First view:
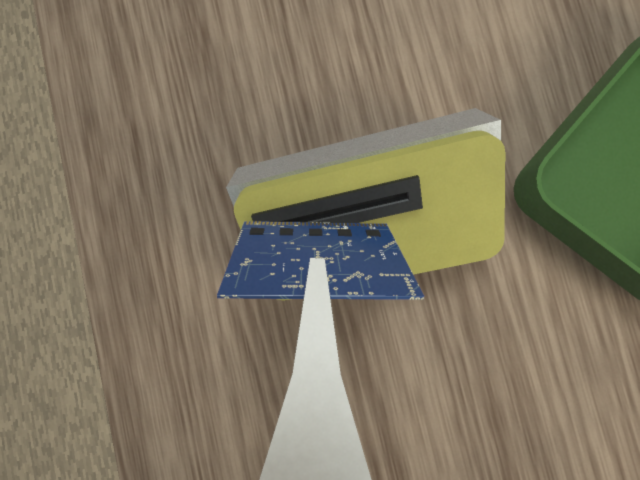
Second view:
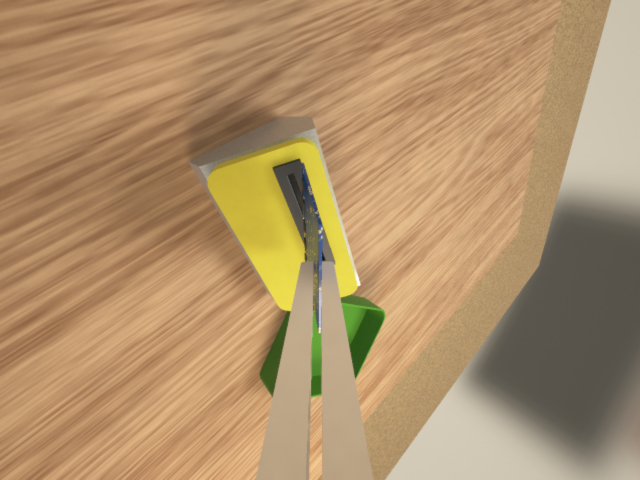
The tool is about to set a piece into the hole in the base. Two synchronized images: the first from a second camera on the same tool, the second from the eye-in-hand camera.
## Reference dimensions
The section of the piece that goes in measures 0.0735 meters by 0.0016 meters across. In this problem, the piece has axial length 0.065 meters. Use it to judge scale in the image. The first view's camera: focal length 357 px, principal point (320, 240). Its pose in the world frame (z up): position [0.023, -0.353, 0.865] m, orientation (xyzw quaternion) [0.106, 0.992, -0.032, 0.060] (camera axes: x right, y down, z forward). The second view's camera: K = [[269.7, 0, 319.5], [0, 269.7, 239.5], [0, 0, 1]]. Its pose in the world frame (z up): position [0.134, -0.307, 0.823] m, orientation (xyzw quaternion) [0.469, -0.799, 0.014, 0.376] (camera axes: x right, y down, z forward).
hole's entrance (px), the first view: (336, 212)
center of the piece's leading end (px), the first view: (316, 223)
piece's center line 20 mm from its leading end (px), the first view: (317, 241)
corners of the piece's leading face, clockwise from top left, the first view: (247, 221), (383, 223), (383, 226), (247, 224)
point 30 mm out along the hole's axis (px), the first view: (339, 240)
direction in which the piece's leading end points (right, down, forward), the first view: [-0.04, -0.44, 0.90]
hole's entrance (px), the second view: (308, 222)
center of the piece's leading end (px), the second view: (304, 215)
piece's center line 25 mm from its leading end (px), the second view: (309, 238)
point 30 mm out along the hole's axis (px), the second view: (311, 248)
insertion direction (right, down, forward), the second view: [-0.10, -0.58, 0.81]
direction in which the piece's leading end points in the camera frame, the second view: [-0.16, -0.60, 0.78]
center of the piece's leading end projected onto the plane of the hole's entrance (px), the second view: (303, 209)
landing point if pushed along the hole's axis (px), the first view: (316, 216)
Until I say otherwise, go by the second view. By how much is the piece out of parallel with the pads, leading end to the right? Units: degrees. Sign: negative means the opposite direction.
-9
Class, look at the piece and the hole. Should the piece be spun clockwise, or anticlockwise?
anticlockwise
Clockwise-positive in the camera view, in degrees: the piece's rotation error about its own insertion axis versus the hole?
16°
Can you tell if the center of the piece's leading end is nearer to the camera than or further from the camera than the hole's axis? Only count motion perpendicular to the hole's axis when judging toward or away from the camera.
nearer
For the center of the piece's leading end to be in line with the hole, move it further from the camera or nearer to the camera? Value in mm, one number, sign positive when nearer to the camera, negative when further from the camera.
-11.0
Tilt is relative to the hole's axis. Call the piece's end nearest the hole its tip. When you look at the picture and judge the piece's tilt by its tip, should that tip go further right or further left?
The tip should go further right.
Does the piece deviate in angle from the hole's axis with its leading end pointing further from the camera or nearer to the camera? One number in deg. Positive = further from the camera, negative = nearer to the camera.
-2
